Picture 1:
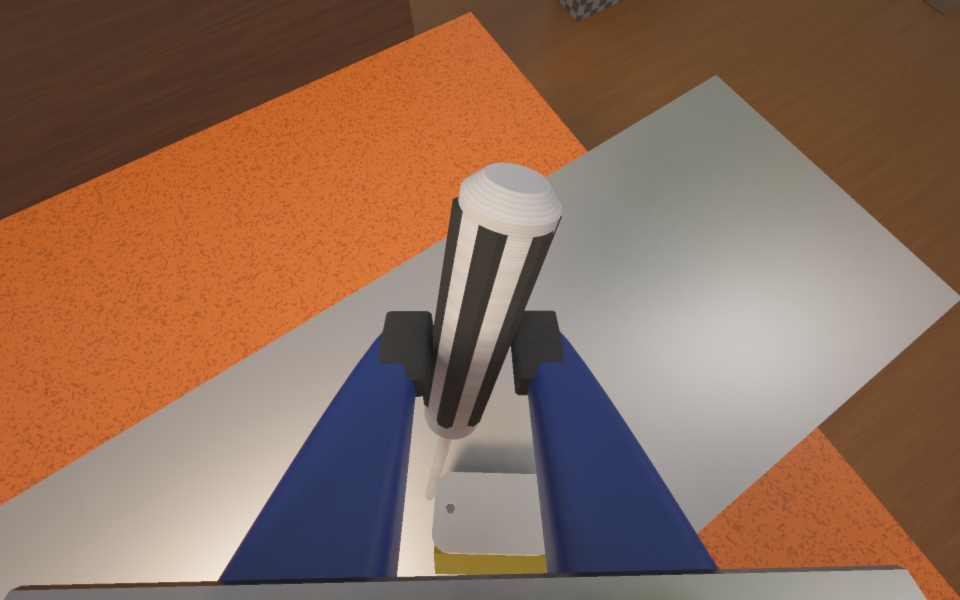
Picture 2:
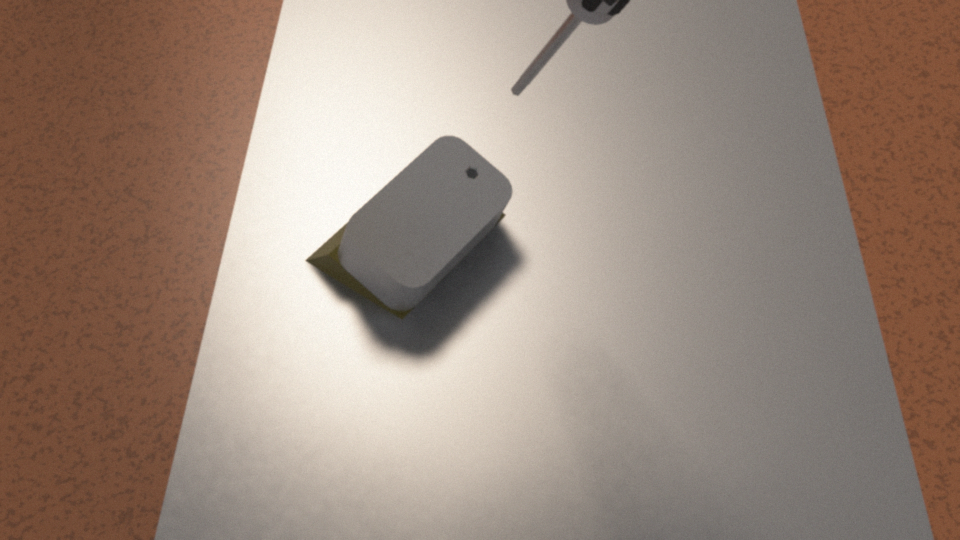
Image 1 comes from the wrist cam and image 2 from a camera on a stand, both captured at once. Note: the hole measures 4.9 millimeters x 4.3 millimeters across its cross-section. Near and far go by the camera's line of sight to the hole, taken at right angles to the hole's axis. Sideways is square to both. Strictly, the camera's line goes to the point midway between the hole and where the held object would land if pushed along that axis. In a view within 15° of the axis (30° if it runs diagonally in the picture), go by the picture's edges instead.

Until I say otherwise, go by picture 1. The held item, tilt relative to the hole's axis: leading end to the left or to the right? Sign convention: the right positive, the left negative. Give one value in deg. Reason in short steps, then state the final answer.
Leading end at (429, 495)
50 mm back along its center line: (443, 443)
If it were straight, that would be at (412, 468)
The difference has a component of 28.2 px to the right
At about 3.21 px/mm, that's 28.2 / 3.21 = 8.8 mm
Its tail end leans asin(8.8 / 50) = 10° that way, so its leading end points to the left
Answer: -10

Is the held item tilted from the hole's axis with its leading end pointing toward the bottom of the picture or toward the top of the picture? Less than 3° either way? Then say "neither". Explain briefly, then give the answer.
Leading end at (429, 495)
50 mm back along its center line: (443, 443)
If it were straight, that would be at (412, 468)
The difference has a component of 26.0 px toward the top of the picture
At about 3.44 px/mm, that's 26.0 / 3.44 = 7.6 mm
Its tail end leans asin(7.6 / 50) = 9° that way, so its leading end points toward the bottom of the picture
Answer: Down
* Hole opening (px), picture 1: (450, 508)
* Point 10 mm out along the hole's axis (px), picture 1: (449, 505)
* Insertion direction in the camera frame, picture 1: [-0.01, 0.61, 0.79]
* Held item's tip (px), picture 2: (516, 90)
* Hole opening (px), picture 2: (472, 172)
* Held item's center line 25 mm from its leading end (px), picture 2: (539, 62)
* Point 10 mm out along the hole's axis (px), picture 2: (479, 158)
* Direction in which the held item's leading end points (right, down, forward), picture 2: [-0.27, 0.21, 0.94]
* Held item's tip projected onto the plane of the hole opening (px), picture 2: (480, 161)
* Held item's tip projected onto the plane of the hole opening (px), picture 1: (438, 510)

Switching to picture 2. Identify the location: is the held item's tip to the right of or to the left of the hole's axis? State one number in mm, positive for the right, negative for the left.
0.6

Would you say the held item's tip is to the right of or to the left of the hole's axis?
Right
